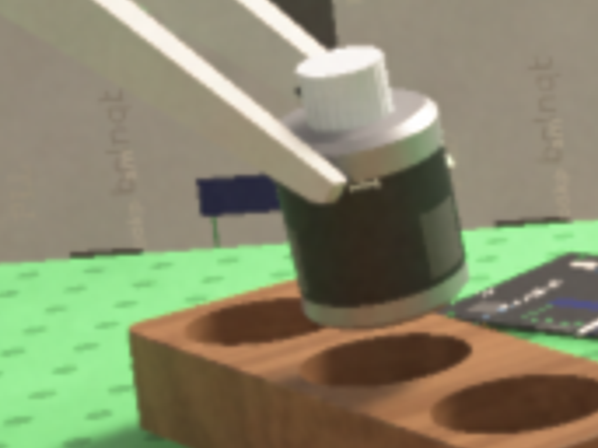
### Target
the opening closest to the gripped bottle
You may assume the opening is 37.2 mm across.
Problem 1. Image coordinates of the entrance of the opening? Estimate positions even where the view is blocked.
(385, 359)

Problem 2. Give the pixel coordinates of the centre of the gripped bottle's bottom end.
(388, 298)

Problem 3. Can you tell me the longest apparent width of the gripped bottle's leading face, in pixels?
150

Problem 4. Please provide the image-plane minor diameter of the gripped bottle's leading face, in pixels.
55

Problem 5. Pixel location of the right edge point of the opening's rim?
(471, 348)

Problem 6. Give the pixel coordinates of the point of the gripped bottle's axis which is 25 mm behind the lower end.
(365, 190)

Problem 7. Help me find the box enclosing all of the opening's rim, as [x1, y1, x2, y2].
[299, 333, 472, 387]

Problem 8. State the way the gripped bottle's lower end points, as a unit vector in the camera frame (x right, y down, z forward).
[0.14, 0.94, 0.31]

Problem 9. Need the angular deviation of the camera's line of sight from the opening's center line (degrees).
73.4

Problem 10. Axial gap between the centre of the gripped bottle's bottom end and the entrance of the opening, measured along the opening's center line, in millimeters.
14.8 mm

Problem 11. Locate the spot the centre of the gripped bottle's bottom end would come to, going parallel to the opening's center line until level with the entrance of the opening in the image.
(395, 365)

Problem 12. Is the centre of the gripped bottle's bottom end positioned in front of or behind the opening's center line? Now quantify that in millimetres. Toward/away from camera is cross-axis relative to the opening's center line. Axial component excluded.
Can't tell exactly from this view: somewhere between 8.0 mm in front and 4.0 mm behind. A closer look or another angle would help.

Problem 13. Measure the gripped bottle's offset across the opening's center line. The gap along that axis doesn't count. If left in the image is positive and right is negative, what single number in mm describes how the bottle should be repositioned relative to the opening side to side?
+2.0 mm

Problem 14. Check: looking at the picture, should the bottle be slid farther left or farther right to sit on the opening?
Farther left

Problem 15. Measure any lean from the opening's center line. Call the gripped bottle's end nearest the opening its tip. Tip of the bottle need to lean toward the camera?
Yes

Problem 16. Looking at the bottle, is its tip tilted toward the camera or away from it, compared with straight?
away
